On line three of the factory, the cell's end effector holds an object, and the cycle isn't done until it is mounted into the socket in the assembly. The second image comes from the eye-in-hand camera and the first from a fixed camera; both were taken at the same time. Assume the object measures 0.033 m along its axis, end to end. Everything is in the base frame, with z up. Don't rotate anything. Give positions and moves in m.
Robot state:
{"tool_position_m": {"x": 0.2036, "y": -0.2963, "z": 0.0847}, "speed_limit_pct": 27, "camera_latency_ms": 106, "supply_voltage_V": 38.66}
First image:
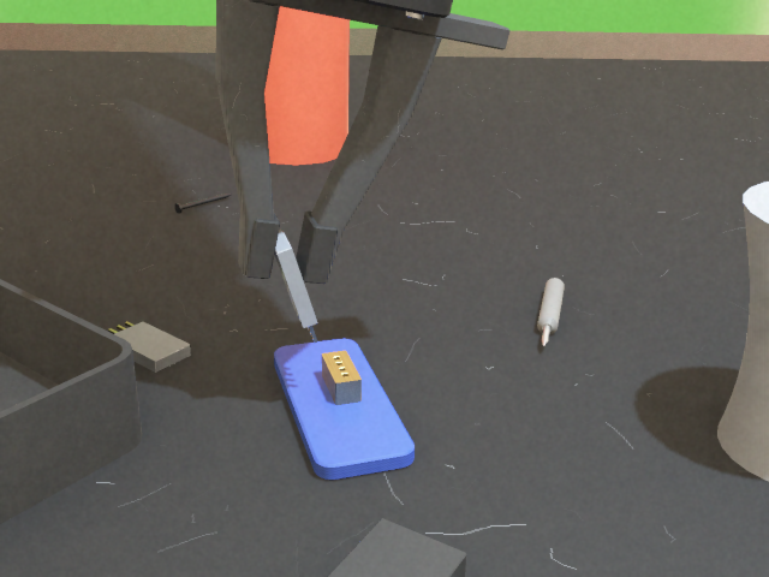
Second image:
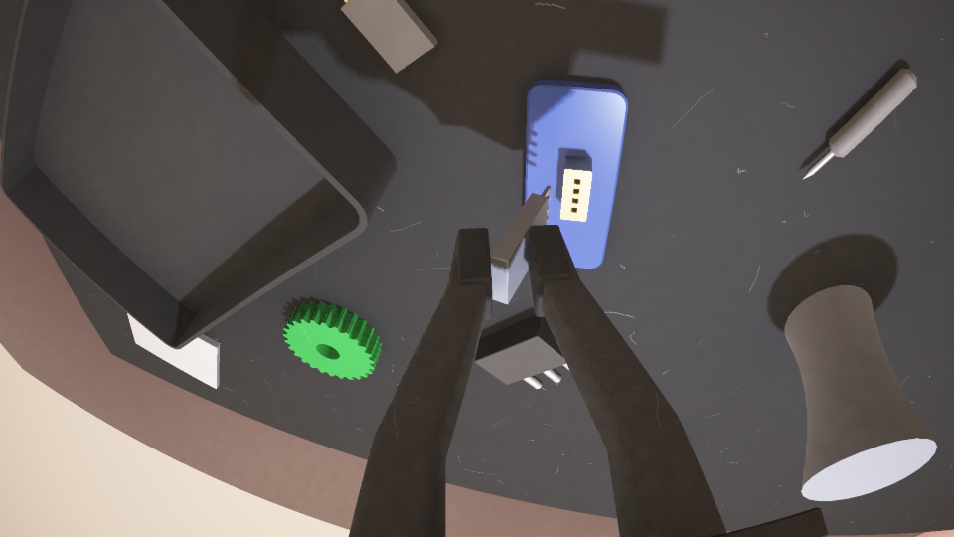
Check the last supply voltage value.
38.66 V
